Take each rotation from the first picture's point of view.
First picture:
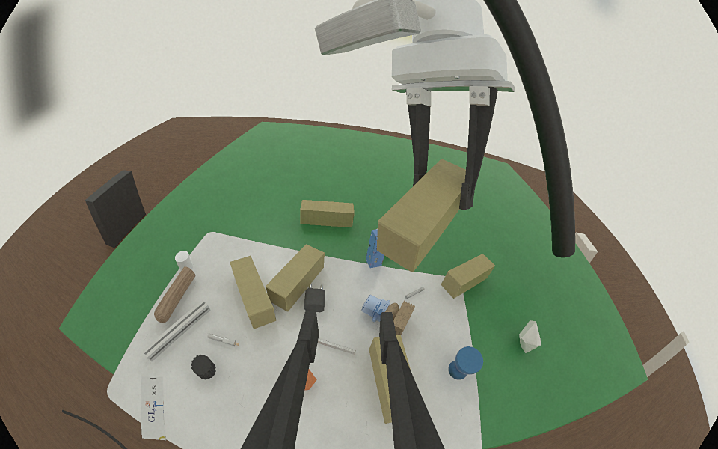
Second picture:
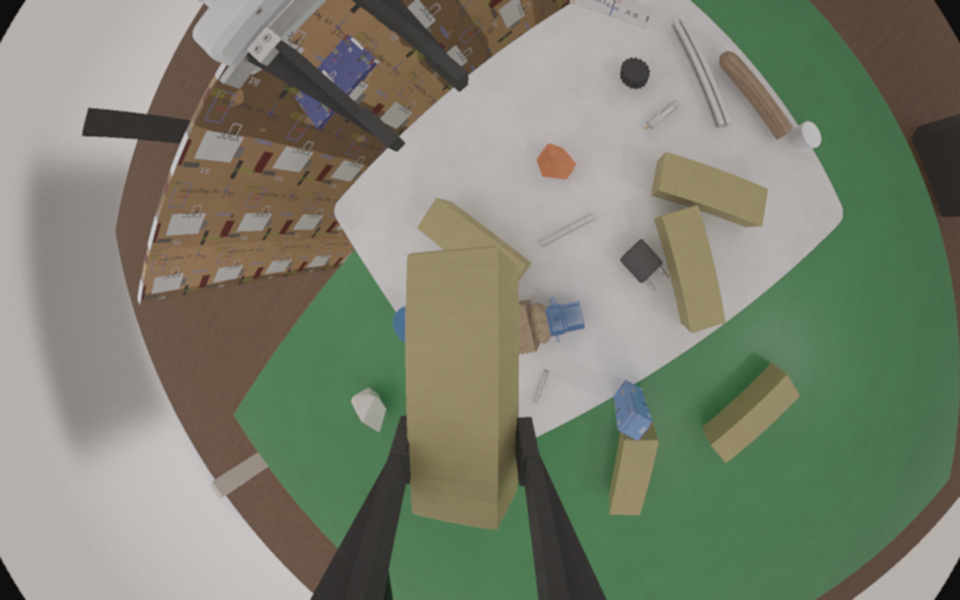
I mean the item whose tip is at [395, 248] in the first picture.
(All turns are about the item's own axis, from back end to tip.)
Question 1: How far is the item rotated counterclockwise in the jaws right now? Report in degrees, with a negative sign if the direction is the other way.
-18
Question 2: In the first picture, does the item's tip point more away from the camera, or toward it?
Toward
